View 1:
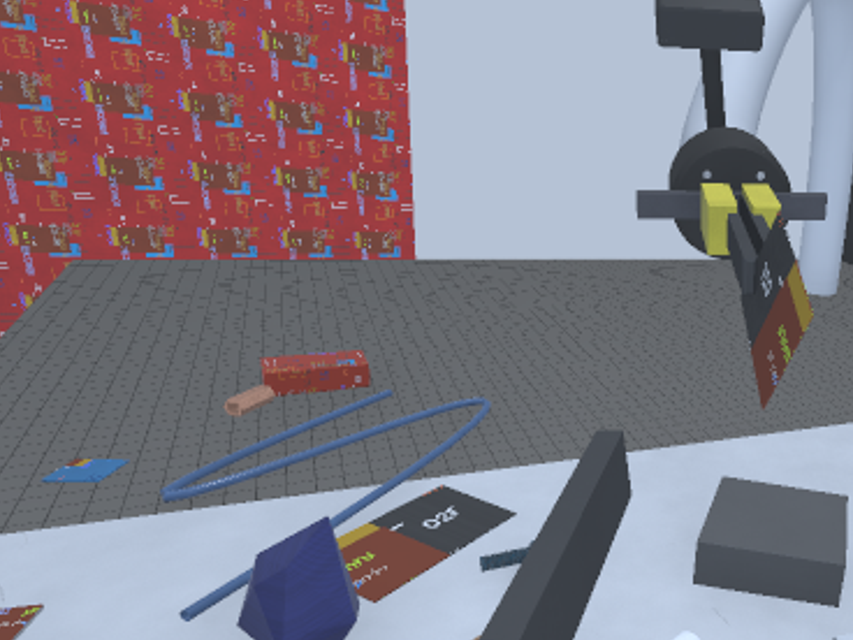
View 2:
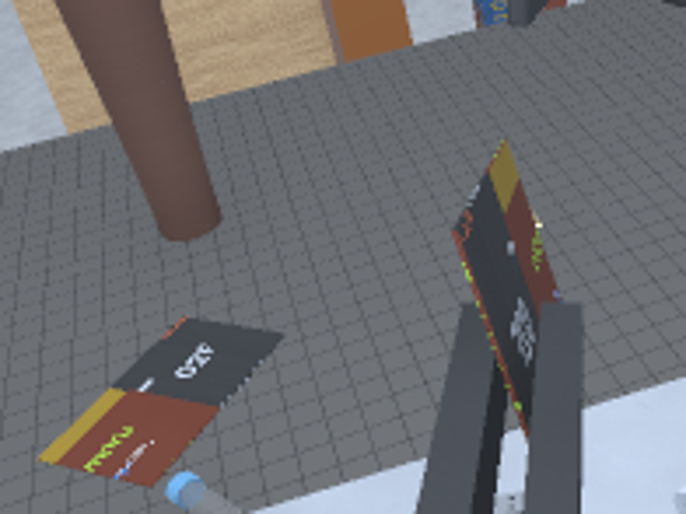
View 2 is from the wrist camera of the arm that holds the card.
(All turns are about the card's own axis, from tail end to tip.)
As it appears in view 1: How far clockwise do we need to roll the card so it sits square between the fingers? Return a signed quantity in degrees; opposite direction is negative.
-17.6

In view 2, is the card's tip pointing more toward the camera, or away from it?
Away
